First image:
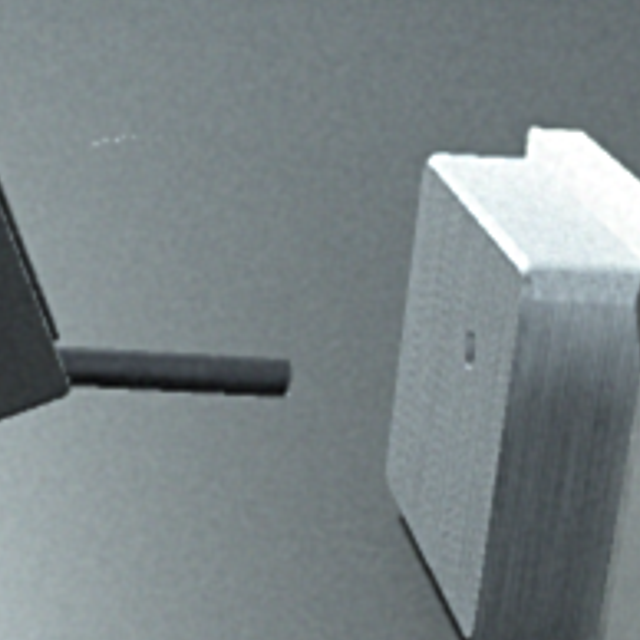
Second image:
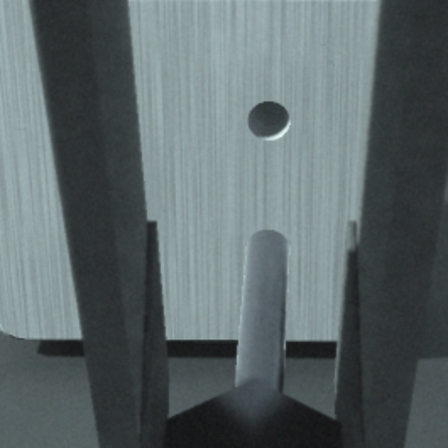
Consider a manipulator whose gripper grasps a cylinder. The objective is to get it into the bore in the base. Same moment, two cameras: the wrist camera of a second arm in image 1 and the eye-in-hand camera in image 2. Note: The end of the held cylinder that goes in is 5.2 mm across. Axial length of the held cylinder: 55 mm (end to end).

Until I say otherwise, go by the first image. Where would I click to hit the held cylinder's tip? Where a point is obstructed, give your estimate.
(288,378)

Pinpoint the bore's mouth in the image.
(469,348)

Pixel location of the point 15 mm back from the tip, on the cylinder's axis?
(173,372)

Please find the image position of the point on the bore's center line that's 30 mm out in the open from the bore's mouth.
(241,338)

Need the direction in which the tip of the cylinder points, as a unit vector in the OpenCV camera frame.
[0.99, 0.05, 0.11]

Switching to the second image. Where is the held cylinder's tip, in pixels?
(268,246)

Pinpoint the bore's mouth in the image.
(268,120)

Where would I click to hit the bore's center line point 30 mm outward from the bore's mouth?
(267,237)

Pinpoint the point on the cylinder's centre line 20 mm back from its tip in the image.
(262,337)

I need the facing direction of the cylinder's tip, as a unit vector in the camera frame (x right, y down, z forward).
[0.04, -0.61, 0.79]

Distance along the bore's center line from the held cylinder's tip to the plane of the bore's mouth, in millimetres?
23.3 mm

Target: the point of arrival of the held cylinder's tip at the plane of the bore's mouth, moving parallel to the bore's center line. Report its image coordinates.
(269,156)

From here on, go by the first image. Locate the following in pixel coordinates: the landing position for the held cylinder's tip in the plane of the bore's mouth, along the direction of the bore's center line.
(465,386)

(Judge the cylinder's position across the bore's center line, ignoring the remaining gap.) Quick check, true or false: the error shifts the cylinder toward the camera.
False

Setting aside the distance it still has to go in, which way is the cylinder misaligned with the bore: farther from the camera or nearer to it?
Farther

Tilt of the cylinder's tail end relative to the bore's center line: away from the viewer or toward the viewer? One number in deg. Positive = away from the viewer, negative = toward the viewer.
+1
